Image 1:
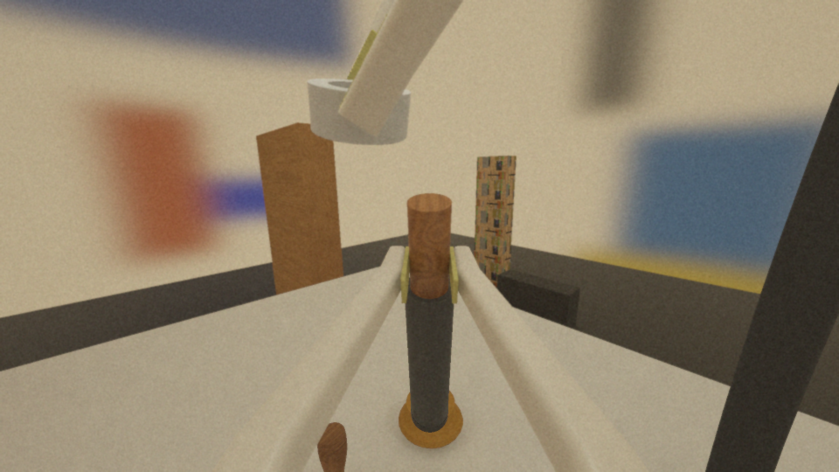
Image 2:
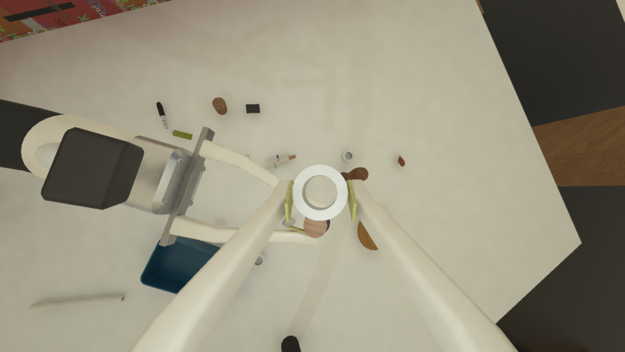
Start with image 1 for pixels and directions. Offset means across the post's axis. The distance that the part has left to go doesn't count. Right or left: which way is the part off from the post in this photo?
It's off to the left.
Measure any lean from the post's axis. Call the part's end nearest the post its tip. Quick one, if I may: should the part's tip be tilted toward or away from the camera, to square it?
Toward
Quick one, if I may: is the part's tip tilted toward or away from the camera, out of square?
Away
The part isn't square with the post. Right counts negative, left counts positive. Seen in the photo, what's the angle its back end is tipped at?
-7°
